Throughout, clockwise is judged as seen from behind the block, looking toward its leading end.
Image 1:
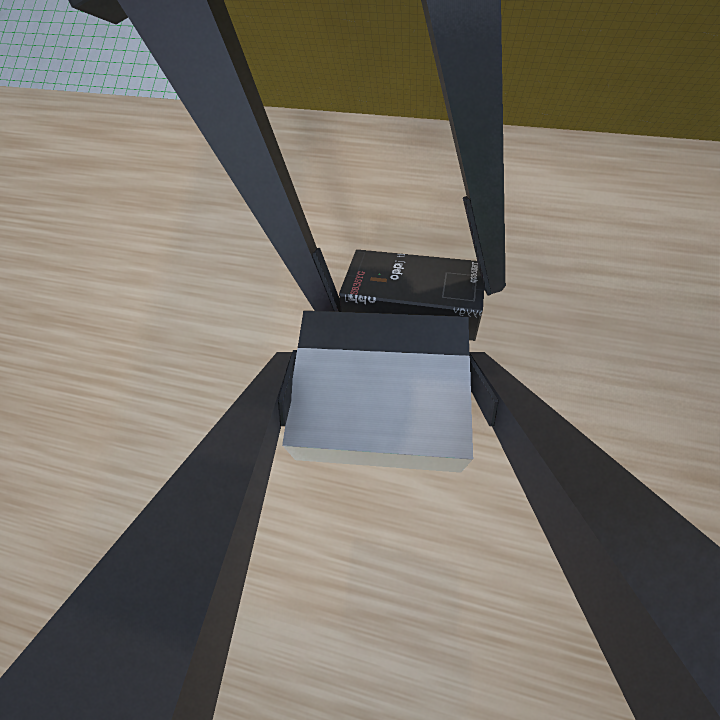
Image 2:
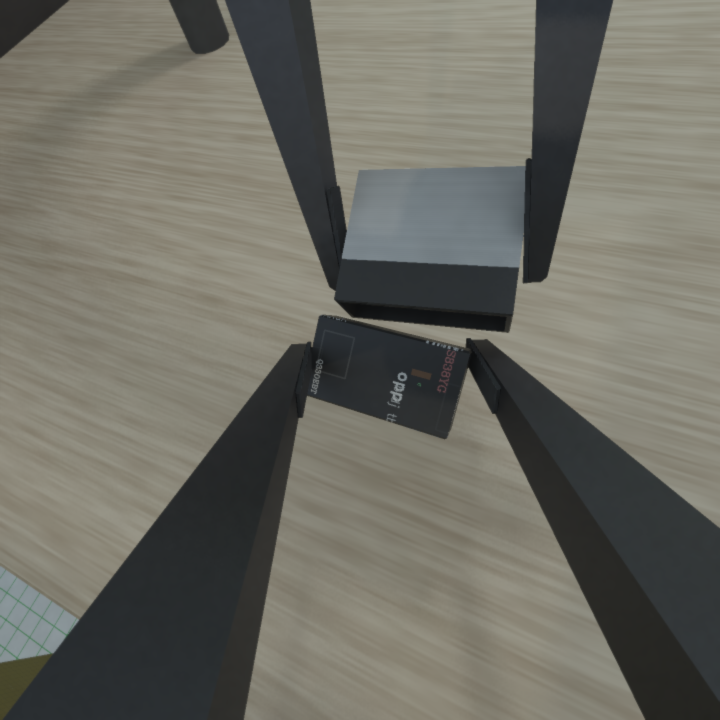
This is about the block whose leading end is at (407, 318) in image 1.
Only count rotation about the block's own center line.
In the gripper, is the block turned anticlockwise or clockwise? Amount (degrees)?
18° anticlockwise
